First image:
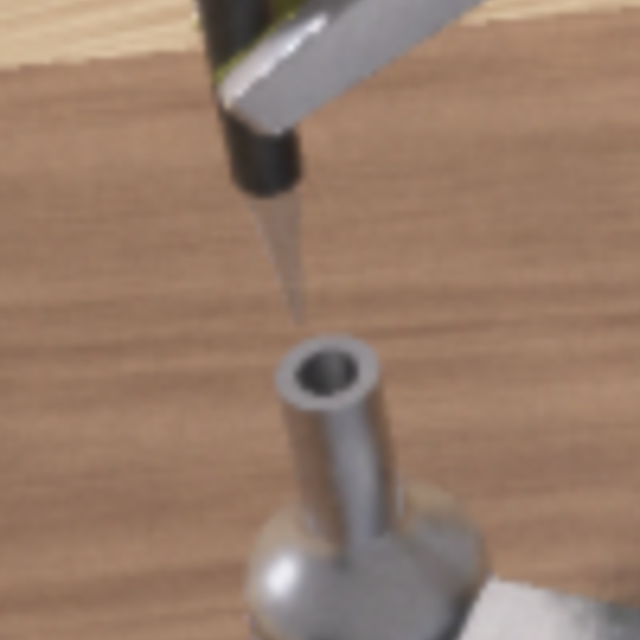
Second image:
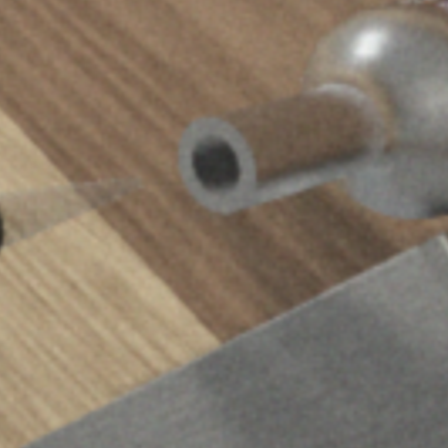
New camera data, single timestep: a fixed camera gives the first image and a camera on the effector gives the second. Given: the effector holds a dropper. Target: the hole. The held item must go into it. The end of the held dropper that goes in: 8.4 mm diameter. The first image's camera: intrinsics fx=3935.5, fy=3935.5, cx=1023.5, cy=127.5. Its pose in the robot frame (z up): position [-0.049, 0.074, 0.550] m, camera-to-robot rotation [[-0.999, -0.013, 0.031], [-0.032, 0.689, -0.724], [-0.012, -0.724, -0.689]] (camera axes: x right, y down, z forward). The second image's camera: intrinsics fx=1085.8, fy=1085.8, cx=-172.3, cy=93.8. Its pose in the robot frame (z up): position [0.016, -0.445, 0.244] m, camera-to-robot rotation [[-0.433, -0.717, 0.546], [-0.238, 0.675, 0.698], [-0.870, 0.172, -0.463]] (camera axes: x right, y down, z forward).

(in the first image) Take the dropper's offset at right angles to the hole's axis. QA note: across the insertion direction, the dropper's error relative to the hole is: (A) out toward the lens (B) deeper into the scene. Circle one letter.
A

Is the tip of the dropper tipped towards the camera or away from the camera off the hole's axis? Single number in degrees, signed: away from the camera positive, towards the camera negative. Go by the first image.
-0.6
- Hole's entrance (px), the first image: (327,372)
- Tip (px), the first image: (299,324)
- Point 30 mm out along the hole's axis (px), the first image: (300,233)
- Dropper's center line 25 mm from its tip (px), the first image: (274,204)
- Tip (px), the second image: (141,181)
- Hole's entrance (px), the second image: (215,165)
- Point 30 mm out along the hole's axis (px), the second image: (71,206)
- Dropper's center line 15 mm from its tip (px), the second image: (67,201)
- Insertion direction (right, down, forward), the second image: [0.87, -0.17, 0.46]
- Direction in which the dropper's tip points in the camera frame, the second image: [0.87, -0.16, 0.47]
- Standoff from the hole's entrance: 13.1 mm
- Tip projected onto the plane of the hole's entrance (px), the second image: (200,164)
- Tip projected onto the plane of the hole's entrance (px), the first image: (311,383)
